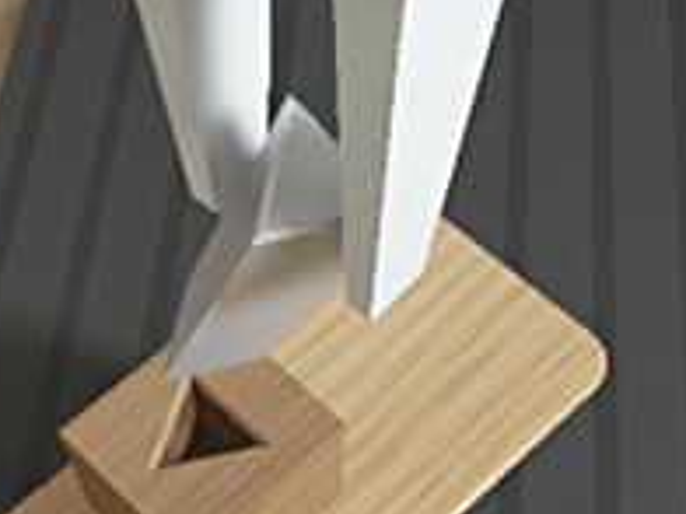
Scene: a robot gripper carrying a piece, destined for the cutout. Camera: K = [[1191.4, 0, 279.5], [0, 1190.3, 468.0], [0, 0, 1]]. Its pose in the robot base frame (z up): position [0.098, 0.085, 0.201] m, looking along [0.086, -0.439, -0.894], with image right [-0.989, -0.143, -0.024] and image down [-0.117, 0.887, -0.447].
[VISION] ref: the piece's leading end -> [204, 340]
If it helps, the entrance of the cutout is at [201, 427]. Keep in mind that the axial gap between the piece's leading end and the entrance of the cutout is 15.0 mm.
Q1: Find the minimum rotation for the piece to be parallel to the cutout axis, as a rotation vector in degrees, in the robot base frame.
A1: [15, 18, 0]
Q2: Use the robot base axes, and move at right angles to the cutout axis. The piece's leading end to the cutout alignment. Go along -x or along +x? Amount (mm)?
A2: +x, 0.4 mm
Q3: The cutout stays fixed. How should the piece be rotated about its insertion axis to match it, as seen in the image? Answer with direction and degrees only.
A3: clockwise 5 degrees
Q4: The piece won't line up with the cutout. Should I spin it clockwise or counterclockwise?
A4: Spin it 5° clockwise.
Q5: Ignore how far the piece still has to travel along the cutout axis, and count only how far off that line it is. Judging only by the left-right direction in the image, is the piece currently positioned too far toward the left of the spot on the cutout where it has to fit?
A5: No
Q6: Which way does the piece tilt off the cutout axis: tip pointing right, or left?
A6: left
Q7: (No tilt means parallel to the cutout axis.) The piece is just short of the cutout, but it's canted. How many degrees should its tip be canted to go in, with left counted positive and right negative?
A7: -12°
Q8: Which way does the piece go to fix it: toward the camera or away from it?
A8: Toward the camera, 6.8 mm.
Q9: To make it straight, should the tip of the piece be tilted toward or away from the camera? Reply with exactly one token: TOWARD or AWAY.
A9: TOWARD
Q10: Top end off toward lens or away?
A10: toward
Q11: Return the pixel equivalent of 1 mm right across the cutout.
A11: 6.1
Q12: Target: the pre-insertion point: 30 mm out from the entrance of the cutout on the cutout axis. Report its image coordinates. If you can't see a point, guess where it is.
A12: [184, 326]
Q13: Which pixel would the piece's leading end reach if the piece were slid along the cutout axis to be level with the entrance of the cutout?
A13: [211, 389]
